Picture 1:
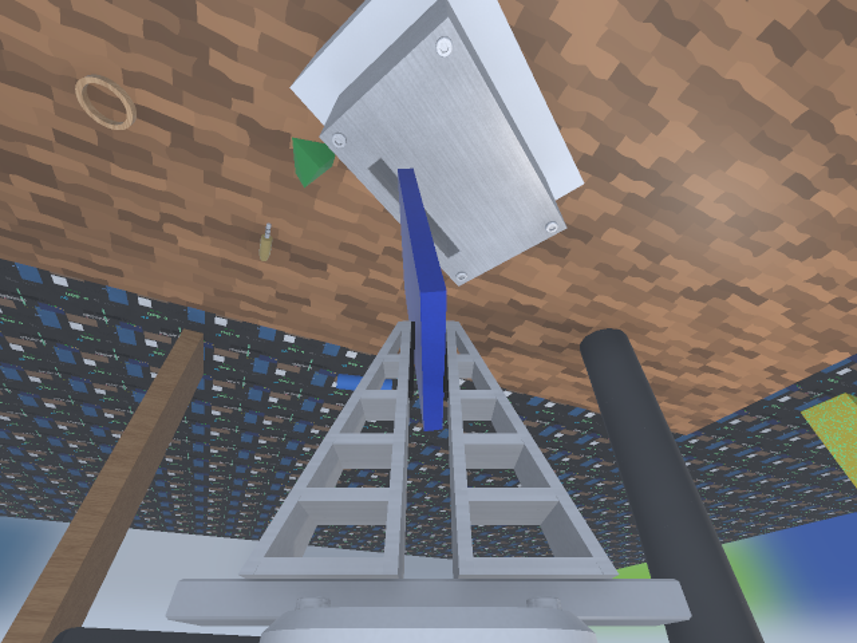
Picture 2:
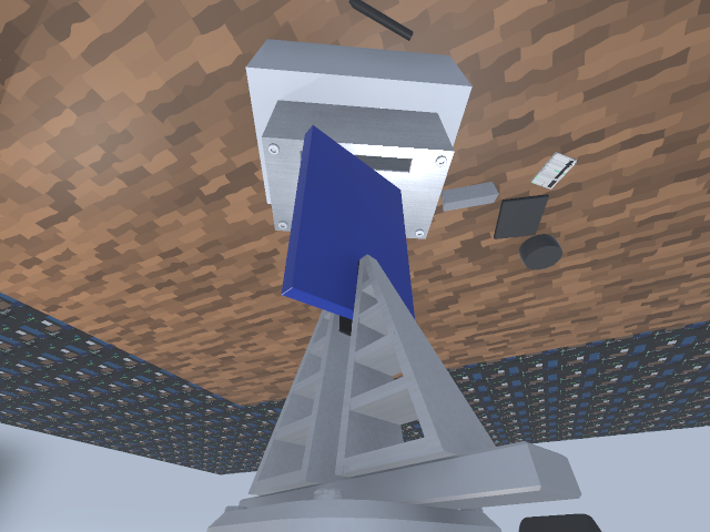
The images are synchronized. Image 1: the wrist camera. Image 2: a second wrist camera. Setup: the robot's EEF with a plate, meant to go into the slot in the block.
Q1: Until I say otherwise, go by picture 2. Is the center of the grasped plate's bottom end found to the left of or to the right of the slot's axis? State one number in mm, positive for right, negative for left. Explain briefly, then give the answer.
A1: Leading end at [357, 164], slot at [356, 162]
Gap along the axis ≈ 11.3 mm
Pushed straight in, it lands at [357, 152]
Its miss has a component of 0.8 px right
Scale that way ≈ 1.93 px/mm
Offset = 0.8 / 1.93 = 0.4 mm
Final answer: +0.4
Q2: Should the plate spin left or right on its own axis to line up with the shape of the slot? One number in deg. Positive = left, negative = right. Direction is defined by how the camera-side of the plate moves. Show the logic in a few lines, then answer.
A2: Across its leading end, its midline runs from [308, 129] to [396, 192]
Matched to the slot, that would run from [298, 160] to [414, 167]
So it's rolled about 37° right
Final answer: +37
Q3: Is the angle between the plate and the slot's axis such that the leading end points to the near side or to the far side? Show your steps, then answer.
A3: Leading end at [357, 164]
50 mm back along its center line: [357, 246]
If it were straight, that would be at [357, 232]
The difference has a component of 15.6 px to the far side
At about 1.88 px/mm, that's 15.6 / 1.88 = 8.3 mm
Its tail end leans asin(8.3 / 50) = 10° that way, so its leading end points to the near side
Final answer: near side
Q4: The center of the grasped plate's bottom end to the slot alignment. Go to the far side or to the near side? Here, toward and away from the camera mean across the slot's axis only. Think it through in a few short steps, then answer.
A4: Picture 2: leading end at [357, 164], slot at [356, 162]
Picture 1: leading end at [408, 234], slot at [418, 214]
Let g be the gap along the axis, d the offset away from picture 2's camera, and s the offset to the right in picture 2
s ≈ 0.4 mm
In picture 2 it looks 1.1 mm out along the axis: 0.49 g + 0.87 d = 1.1
In picture 1 it looks 8.7 mm out along the axis: 0.53 g - 0.6 d - 0.6 s = 8.7
Solving: g = 11.2 mm, d = -5.0 mm
Final answer: far side
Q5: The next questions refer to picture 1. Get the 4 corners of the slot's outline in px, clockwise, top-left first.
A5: [367, 169], [380, 158], [460, 251], [447, 258]
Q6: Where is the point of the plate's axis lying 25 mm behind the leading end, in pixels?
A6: [413, 265]
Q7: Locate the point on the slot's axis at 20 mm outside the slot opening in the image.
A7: [417, 240]
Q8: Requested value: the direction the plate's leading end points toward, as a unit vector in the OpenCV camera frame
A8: [-0.13, -0.65, 0.75]
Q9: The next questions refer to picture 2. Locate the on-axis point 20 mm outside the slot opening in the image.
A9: [356, 183]
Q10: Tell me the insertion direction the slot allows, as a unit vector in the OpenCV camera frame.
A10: [0.00, -0.74, 0.68]
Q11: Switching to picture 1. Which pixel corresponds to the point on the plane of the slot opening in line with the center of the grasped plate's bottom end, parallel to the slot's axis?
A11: [409, 220]
